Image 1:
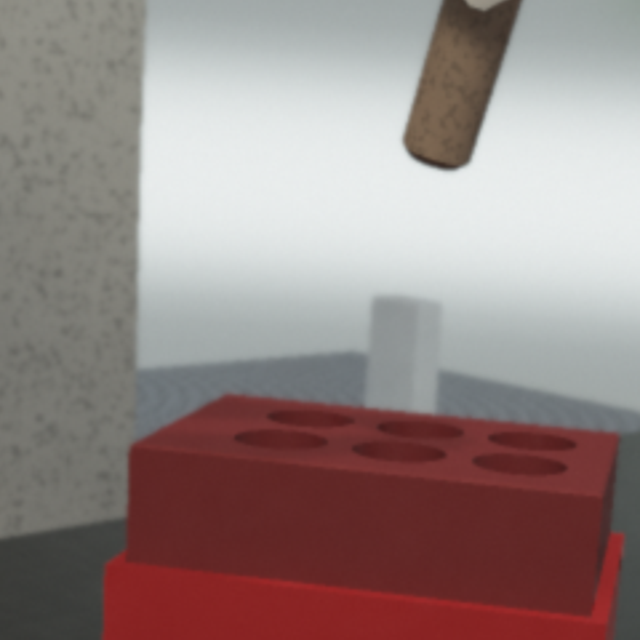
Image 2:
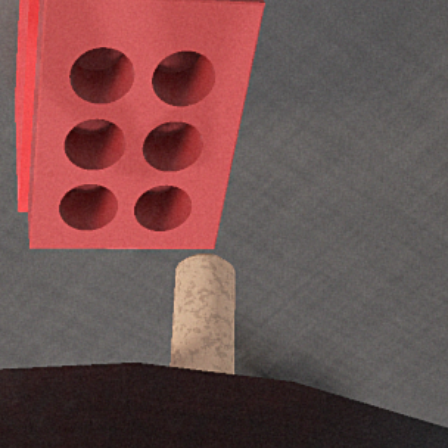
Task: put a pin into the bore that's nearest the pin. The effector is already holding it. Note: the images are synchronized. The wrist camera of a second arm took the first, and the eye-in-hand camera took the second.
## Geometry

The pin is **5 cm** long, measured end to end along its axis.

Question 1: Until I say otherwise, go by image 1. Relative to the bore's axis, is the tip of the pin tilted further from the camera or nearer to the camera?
Further
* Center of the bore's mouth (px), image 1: (420, 429)
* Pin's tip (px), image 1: (432, 162)
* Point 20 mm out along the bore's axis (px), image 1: (430, 286)
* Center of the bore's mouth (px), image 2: (172, 147)
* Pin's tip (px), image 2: (205, 265)
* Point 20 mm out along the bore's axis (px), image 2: (189, 208)
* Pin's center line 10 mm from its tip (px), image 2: (203, 316)
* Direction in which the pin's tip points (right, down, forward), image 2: [0.08, -0.75, 0.65]
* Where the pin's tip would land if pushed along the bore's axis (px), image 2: (173, 143)
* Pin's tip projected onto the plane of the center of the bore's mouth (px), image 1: (414, 429)
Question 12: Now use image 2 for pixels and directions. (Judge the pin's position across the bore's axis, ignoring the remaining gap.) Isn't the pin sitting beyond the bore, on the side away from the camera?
No
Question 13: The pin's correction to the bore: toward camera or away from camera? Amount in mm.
Away from camera, 0.8 mm.
